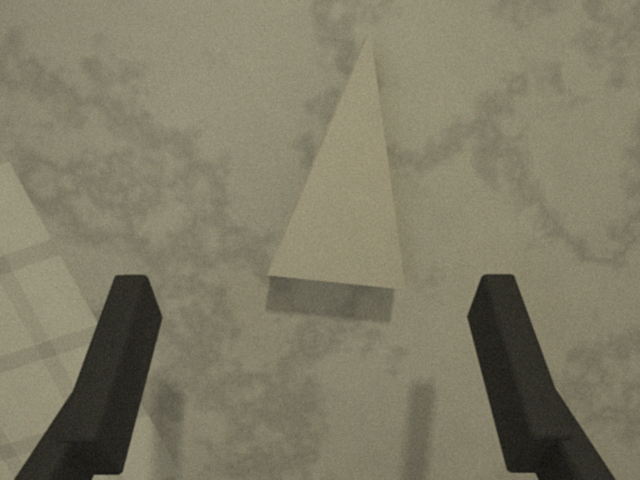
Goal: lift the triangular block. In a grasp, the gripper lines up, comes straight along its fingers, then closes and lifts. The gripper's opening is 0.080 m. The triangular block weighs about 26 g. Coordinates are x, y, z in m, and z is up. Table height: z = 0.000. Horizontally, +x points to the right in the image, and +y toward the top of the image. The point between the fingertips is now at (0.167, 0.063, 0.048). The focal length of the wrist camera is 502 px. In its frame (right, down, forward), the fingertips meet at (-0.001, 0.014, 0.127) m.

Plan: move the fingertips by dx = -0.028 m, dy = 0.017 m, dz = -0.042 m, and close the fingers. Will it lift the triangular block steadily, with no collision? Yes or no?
No

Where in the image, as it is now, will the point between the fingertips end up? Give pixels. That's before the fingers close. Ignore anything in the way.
(228, 198)

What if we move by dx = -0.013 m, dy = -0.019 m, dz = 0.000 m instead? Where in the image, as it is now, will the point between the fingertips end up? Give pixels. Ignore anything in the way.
(264, 363)

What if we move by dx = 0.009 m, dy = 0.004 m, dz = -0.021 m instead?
(345, 255)

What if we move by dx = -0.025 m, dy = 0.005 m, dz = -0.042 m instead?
(240, 236)

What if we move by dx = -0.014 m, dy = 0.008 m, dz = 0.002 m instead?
(258, 268)

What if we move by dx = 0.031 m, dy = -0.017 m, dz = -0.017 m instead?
(420, 328)
